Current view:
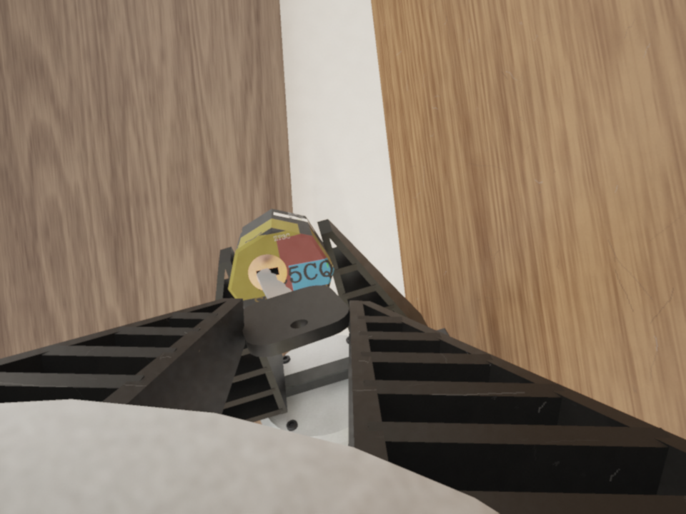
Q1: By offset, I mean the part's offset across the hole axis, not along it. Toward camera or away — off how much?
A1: 2 mm toward the camera.
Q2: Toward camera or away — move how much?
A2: 2 mm away from the camera.
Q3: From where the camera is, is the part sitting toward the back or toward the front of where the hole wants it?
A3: front
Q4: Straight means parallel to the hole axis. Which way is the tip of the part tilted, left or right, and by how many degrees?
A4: Left, 10.9 degrees
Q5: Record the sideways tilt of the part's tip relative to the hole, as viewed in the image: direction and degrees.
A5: Left, 10.9°
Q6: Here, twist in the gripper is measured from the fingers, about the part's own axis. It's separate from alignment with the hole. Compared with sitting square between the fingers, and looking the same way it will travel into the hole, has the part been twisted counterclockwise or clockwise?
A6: counterclockwise
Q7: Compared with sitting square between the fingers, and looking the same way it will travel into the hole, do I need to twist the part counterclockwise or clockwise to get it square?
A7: clockwise
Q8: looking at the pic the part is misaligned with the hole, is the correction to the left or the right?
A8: to the right
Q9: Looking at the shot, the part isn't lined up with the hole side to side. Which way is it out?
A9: Left
